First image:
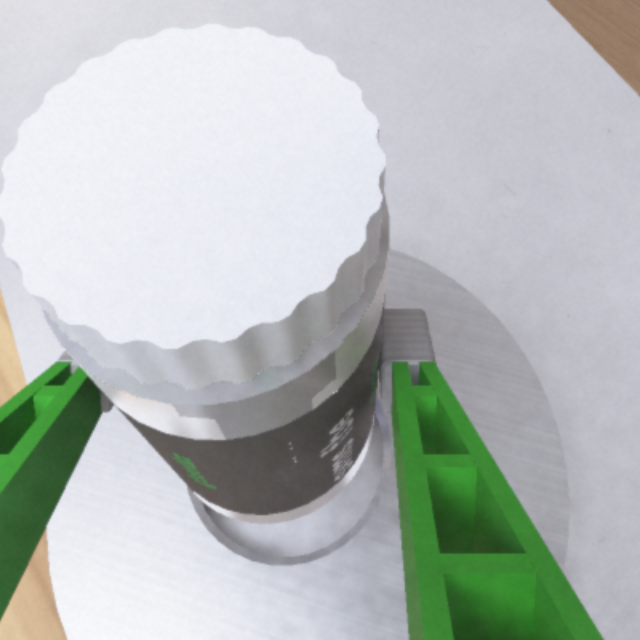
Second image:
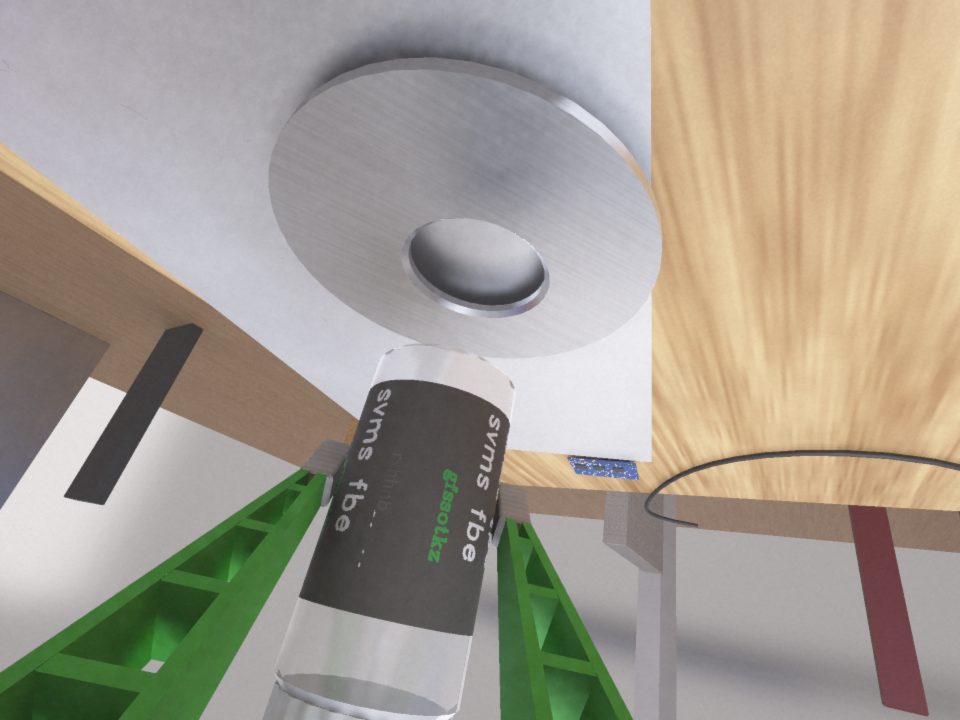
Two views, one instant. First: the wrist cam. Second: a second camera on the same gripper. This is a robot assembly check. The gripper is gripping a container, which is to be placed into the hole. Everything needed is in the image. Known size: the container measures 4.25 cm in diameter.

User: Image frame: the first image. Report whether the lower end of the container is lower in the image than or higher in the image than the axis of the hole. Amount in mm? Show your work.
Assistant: Leading end at (272, 412), hole at (288, 447)
Gap along the axis ≈ 42.4 mm
Pushed straight in, it lands at (287, 459)
Its miss has a component of 11.7 px toward the bottom of the picture
Scale that way ≈ 4.11 px/mm
Offset = 11.7 / 4.11 = 2.8 mm
Answer: lower, 2.8 mm
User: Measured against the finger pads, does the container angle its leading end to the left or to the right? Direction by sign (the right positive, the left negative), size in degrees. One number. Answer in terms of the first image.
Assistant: 0
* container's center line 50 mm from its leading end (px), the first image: (244, 321)
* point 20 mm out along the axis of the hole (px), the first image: (282, 427)
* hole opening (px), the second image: (474, 274)
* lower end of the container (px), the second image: (448, 376)
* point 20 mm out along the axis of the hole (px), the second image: (462, 321)
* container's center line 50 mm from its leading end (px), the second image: (404, 547)
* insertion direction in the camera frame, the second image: [0.20, -0.86, 0.46]
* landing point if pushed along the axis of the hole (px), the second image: (476, 269)
